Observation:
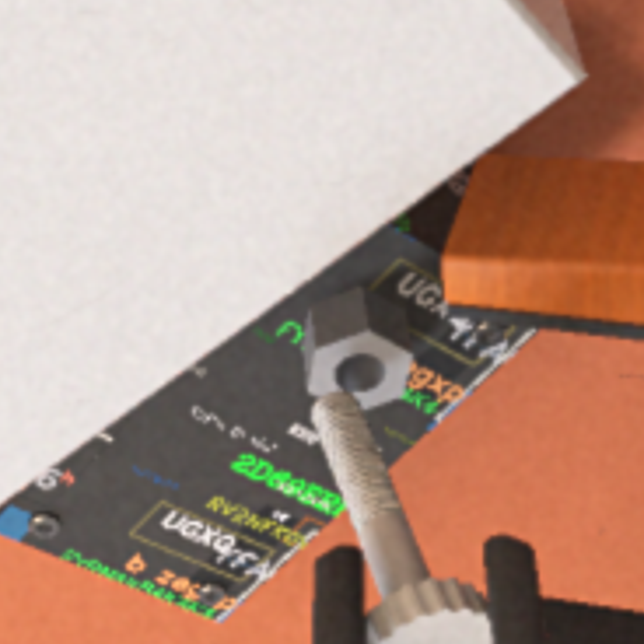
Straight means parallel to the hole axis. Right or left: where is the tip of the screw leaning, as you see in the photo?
left
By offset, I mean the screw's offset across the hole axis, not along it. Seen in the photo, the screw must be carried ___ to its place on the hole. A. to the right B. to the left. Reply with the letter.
A
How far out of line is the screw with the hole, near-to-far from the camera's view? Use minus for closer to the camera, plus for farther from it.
-0.9 mm
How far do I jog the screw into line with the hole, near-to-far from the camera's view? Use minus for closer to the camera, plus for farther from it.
+0.9 mm
